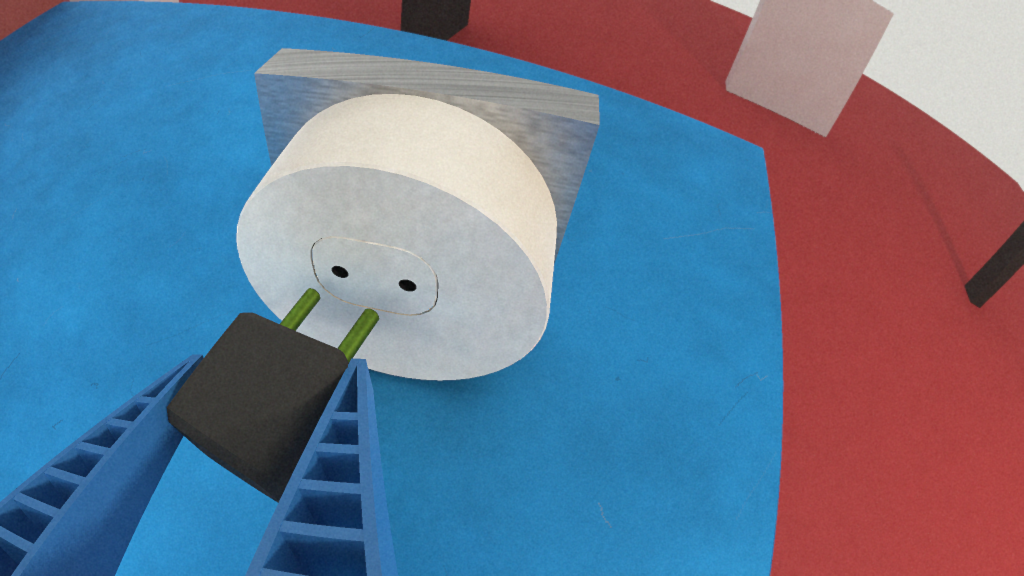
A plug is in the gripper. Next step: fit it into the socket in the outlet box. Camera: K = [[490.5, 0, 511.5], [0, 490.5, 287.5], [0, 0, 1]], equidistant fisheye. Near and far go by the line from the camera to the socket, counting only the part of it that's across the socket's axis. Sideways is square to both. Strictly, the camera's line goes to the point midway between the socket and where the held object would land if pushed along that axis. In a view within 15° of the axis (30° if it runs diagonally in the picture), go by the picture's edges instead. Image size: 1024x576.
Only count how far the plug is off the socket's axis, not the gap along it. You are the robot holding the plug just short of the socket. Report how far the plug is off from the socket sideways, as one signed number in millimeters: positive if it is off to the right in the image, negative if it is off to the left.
-5.1 mm
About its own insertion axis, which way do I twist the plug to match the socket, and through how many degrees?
Clockwise, through 10 degrees.
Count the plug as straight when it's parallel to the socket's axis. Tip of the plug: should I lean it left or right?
Left.
